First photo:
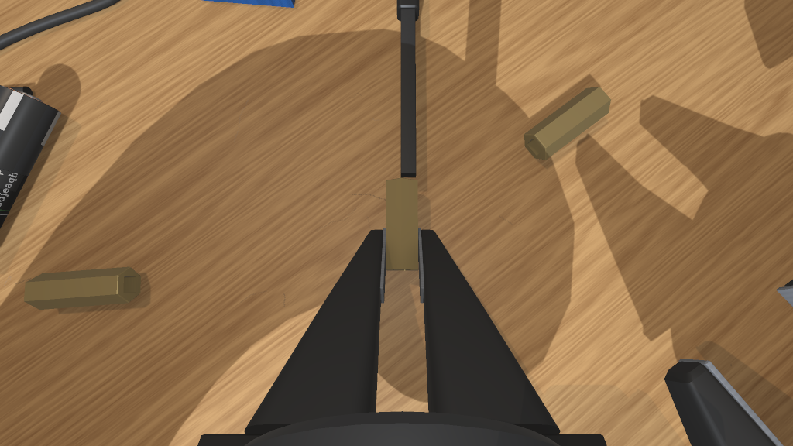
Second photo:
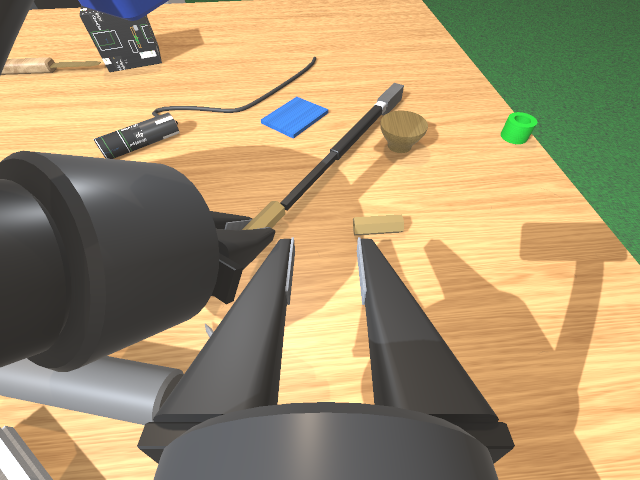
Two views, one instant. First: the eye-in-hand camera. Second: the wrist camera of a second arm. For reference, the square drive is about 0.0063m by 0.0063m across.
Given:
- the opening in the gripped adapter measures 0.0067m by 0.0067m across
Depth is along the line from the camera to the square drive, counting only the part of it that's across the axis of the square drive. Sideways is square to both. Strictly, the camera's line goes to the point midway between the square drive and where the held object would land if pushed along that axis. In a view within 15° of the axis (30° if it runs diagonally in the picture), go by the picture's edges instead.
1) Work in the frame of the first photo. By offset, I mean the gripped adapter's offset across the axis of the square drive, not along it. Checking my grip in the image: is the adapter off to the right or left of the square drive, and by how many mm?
Left, 2.6 mm
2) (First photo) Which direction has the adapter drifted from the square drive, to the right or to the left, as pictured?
It has drifted to the left.
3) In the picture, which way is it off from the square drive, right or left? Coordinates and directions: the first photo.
left
